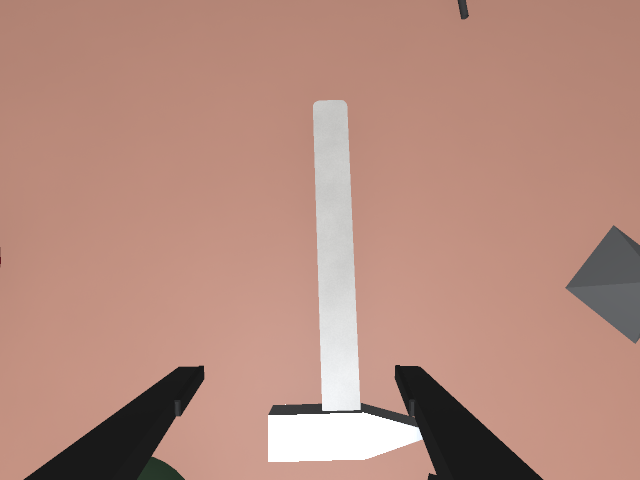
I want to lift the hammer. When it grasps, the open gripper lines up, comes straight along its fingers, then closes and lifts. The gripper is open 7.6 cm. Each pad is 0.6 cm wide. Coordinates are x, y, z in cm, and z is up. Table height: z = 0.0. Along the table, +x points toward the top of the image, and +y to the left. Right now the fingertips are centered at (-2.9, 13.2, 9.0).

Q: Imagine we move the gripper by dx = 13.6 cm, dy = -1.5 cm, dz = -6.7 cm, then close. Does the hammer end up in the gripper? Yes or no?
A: No

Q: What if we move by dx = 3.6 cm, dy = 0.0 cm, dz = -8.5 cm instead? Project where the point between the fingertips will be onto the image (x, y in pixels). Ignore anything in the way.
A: (307, 288)

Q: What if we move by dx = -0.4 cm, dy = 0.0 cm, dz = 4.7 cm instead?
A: (289, 412)

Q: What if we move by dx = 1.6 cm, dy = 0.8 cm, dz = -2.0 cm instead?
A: (284, 327)

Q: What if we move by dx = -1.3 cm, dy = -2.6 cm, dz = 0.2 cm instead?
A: (364, 408)
